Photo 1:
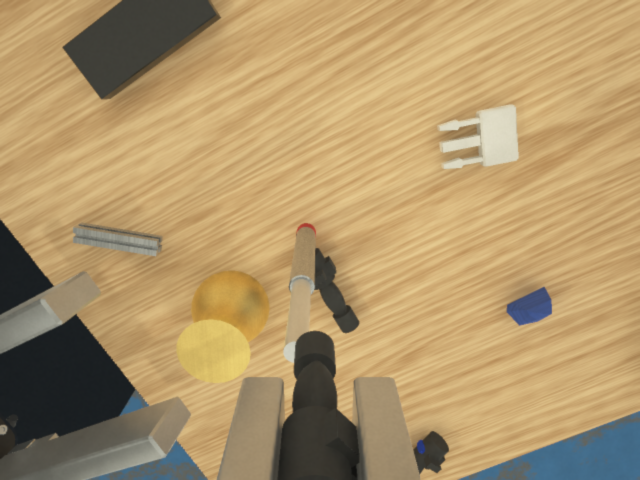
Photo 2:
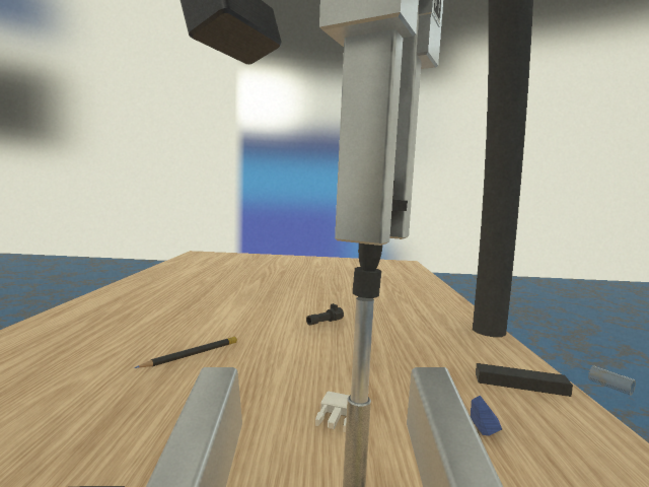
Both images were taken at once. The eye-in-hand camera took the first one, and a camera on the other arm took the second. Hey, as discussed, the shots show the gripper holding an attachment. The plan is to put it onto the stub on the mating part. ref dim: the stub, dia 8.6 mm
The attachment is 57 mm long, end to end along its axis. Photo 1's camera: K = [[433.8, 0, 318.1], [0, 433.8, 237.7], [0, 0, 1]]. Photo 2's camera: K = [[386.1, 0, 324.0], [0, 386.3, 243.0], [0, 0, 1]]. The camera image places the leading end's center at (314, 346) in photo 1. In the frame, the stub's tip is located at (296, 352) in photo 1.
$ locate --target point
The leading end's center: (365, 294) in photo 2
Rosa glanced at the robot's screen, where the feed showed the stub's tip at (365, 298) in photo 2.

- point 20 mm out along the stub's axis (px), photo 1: (292, 391)
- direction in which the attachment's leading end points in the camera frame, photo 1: [-0.01, -0.36, 0.93]
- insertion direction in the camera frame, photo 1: [0.00, -0.33, 0.94]
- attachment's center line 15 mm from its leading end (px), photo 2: (368, 264)
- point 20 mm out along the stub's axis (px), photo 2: (367, 257)
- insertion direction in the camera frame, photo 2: [-0.04, 0.99, 0.13]
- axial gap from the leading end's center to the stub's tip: 0 mm
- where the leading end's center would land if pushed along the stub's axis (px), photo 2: (365, 295)
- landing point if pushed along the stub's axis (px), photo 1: (314, 346)

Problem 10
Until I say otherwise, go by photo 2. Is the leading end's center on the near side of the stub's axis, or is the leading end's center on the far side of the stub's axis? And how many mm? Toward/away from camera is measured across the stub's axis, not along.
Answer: 7 mm to the far side

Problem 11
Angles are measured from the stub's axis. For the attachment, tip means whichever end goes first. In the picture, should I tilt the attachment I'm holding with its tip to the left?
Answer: No

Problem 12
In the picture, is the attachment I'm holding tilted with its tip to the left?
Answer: Yes

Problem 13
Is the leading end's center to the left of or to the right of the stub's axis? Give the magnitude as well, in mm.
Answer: 0 mm
